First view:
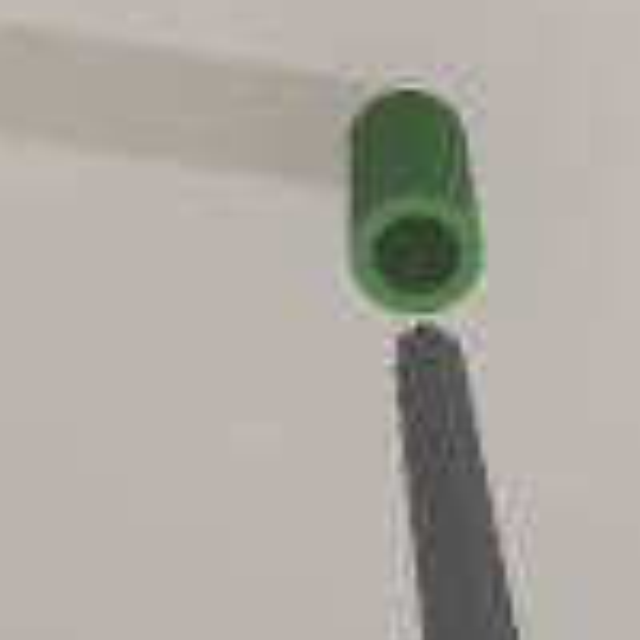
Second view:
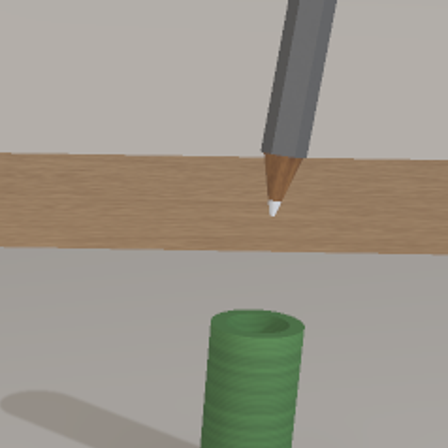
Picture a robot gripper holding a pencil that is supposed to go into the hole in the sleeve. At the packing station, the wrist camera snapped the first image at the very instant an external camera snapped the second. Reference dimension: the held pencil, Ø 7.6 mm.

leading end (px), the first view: (422, 323)
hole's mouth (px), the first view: (416, 255)
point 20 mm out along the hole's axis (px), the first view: (423, 343)
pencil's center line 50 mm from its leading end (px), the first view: (452, 526)
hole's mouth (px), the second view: (257, 323)
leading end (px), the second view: (272, 215)
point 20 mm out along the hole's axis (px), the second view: (268, 208)
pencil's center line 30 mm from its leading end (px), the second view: (306, 31)
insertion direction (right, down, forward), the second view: [-0.01, 0.91, 0.42]
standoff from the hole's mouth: 18 mm
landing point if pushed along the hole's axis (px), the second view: (261, 321)
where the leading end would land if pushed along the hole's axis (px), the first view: (415, 243)

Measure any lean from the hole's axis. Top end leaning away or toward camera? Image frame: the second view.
away

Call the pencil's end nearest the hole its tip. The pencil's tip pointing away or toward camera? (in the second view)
toward

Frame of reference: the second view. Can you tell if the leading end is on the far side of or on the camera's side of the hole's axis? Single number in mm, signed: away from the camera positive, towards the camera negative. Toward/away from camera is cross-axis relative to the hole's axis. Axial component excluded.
2

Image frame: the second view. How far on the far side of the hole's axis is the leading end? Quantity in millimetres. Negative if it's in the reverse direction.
2

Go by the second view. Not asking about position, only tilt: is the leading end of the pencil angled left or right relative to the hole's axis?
left

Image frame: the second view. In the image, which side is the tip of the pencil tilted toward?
Left
